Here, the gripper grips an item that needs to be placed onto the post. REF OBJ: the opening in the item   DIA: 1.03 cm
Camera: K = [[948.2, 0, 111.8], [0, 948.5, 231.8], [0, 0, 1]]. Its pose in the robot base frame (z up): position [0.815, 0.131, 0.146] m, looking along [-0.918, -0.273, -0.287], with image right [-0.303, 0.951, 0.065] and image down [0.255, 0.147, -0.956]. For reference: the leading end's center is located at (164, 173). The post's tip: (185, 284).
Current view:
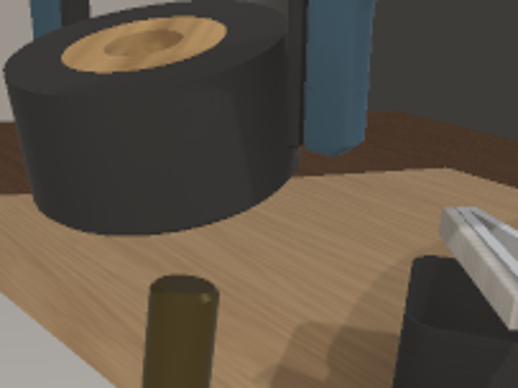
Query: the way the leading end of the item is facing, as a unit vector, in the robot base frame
[-0.25, 0.17, -0.95]

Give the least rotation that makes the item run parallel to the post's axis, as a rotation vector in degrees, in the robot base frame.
[-10, -14, 0]

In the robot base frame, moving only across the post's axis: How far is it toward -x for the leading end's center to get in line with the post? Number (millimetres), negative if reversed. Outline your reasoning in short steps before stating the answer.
Move to the right ≈ 4.1 mm, along [-0.22, 0.98, 0.00]
Move away from the viewer ≈ -2.5 mm, along [-0.98, -0.22, 0.00]
x: 4.1 × -0.22 + -2.5 × -0.98 = 1.5 mm
Final answer: -1.5

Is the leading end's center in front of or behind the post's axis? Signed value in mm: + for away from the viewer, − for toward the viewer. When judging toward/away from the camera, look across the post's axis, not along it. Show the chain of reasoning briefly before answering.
Leading end at (164, 173), post at (185, 284)
Gap along the axis ≈ 14.7 mm
Pushed straight on, it lands at (156, 275)
Its miss has a component of 5.8 px away from the viewer
Scale that way ≈ 2.38 px/mm
Offset = 5.8 / 2.38 = 2.4 mm
Final answer: 2.4

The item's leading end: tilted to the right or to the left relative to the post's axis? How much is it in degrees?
Right, 13 deg

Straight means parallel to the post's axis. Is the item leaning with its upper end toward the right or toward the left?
Its upper end is leaning toward the left.

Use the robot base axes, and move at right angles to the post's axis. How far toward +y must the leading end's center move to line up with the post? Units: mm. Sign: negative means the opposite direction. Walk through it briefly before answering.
Move to the right ≈ 4.1 mm, along [-0.22, 0.98, 0.00]
Move away from the viewer ≈ -2.5 mm, along [-0.98, -0.22, 0.00]
y: 4.1 × 0.98 + -2.5 × -0.22 = 4.6 mm
Final answer: 4.6

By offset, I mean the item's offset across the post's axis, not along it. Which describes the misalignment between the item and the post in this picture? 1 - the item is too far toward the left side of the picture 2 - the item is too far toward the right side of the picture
1

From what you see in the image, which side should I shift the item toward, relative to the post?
The right

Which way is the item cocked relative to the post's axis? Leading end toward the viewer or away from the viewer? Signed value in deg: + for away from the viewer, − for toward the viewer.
12

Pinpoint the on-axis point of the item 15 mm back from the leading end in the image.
(147, 68)

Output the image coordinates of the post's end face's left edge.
(155, 281)

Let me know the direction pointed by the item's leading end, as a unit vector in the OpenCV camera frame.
[0.17, 0.87, 0.46]

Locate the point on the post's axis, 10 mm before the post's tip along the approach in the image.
(191, 214)

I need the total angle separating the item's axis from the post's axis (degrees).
17 deg
